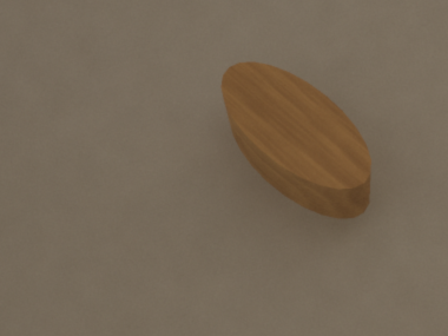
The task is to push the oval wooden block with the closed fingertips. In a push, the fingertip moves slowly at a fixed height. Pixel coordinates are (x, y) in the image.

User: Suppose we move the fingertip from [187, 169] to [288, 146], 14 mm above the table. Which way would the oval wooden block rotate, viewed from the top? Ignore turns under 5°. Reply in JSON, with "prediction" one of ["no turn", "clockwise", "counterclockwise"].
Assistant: {"prediction": "no turn"}
